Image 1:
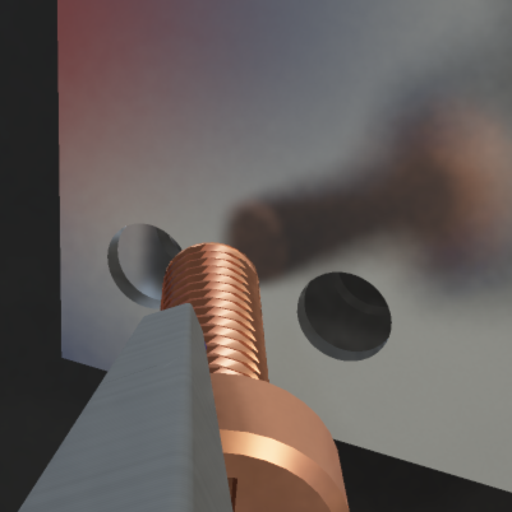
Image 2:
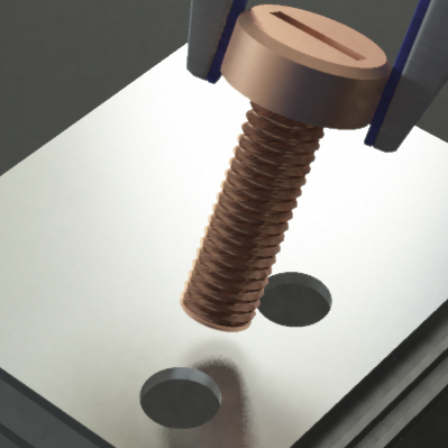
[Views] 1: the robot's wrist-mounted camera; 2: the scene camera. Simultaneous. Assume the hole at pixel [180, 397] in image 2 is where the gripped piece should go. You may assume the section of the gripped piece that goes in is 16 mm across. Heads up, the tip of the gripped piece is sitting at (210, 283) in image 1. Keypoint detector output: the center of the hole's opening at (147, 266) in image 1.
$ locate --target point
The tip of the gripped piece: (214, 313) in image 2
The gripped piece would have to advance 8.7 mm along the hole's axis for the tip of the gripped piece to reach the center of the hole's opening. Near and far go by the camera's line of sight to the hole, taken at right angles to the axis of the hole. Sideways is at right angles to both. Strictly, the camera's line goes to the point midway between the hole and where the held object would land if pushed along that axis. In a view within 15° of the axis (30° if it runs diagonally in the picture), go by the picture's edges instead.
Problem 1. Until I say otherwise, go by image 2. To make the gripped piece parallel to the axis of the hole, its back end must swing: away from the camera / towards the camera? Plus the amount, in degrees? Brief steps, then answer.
If it were straight, the gripped piece would be seen about 44° from end-on
It's seen about 64° from end-on
Its back end leans 64 - 44 = 20° away from the camera, so its tip points towards the camera
Final answer: towards, 20°
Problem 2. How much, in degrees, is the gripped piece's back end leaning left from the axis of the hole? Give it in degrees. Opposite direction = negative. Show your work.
Tip at (214, 313)
50 mm back along its center line: (297, 91)
If it were straight, that would be at (223, 123)
The difference has a component of 75.2 px right
At about 5.39 px/mm, that's 75.2 / 5.39 = 14.0 mm
Its back end leans asin(14.0 / 50) = 16° that way, so its tip points left
Final answer: -16
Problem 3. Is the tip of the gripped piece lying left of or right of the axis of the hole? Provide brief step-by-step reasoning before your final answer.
Tip at (214, 313), hole at (180, 397)
Gap along the axis ≈ 8.7 mm
Pushed straight in, it lands at (213, 342)
Its miss has a component of 31.1 px right
Scale that way ≈ 4.88 px/mm
Offset = 31.1 / 4.88 = 6.4 mm
Final answer: right
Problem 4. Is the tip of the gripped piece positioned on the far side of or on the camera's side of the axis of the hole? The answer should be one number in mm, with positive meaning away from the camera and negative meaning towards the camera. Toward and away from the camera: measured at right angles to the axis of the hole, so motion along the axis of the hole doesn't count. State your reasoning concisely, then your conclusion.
Image 2: tip at (214, 313), hole at (180, 397)
Image 1: tip at (210, 283), hole at (147, 266)
Let g be the gap along the axis, d the offset away from image 2's camera, and s the offset to the right in image 2
s ≈ 6.4 mm
In image 2 it looks 17.4 mm out along the axis: 0.65 g + 0.76 d - 0.01 s = 17.4
In image 1 it looks -6.4 mm out along the axis: 0.6 g - 0.79 d + 0.11 s = -6.4
Solving: g = 8.7 mm, d = 15.6 mm
Final answer: +15.6
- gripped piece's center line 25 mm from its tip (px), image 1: (211, 366)
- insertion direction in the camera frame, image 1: [0.37, -0.39, 0.85]
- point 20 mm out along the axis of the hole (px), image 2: (182, 329)
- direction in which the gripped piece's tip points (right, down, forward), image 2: [-0.30, 0.83, 0.48]
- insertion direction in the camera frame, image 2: [-0.01, 0.67, 0.75]
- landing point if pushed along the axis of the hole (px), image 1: (231, 263)
